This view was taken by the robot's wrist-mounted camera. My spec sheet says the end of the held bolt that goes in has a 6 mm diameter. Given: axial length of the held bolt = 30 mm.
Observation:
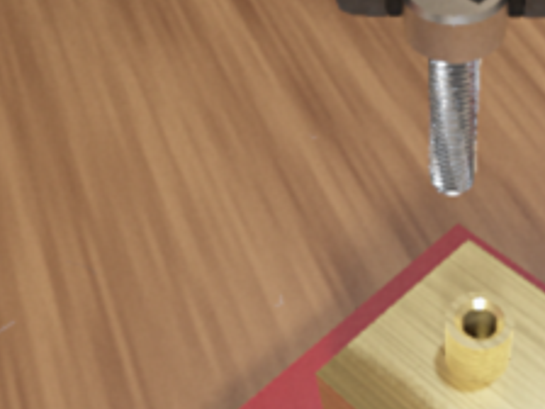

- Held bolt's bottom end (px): (452, 179)
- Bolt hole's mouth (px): (479, 319)
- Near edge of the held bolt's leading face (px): (451, 195)
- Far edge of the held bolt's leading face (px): (453, 162)
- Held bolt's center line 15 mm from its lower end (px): (453, 94)
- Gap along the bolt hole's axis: 39 mm
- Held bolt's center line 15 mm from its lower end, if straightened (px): (453, 93)
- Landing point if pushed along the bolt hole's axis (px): (449, 339)
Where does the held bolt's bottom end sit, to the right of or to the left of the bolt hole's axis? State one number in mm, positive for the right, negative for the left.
-5
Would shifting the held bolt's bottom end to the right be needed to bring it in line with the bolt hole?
Yes
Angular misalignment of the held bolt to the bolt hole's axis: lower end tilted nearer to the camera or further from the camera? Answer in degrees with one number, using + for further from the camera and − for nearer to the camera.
0
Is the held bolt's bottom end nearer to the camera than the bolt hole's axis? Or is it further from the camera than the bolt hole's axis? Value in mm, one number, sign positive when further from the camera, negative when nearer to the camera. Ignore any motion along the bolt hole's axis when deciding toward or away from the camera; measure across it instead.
-4
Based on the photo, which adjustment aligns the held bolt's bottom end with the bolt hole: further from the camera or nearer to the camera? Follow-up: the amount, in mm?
4 mm further
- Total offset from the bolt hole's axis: 6 mm
